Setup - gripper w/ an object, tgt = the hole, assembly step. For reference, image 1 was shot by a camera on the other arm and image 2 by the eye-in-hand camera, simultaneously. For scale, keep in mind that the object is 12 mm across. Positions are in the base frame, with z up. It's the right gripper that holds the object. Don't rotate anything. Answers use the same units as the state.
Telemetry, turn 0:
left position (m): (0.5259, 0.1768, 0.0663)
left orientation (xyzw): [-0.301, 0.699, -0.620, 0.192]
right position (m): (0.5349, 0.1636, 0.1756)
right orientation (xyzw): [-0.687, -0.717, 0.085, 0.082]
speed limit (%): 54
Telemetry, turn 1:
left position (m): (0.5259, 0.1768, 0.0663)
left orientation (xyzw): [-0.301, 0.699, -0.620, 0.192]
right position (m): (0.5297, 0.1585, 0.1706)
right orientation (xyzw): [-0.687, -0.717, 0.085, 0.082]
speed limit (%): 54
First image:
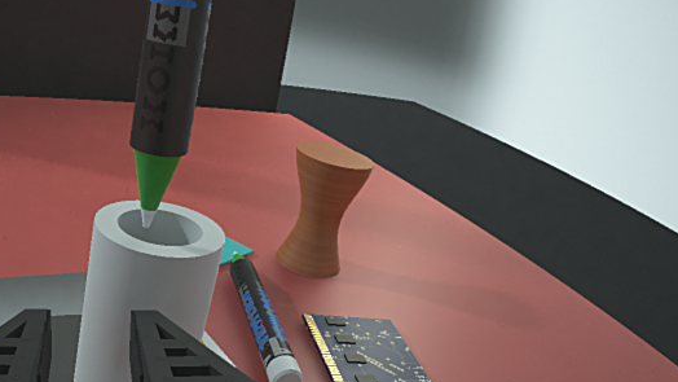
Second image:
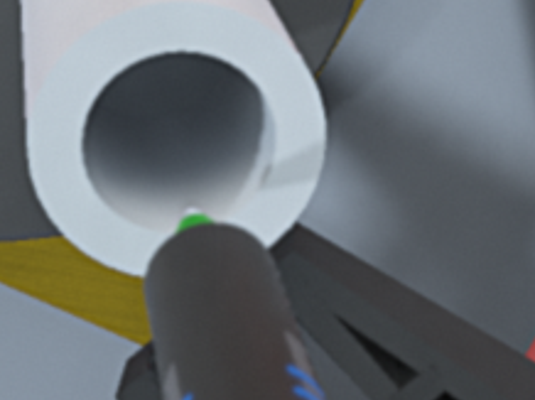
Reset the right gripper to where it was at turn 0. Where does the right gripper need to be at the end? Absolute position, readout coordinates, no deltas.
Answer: (0.5349, 0.1636, 0.1756)
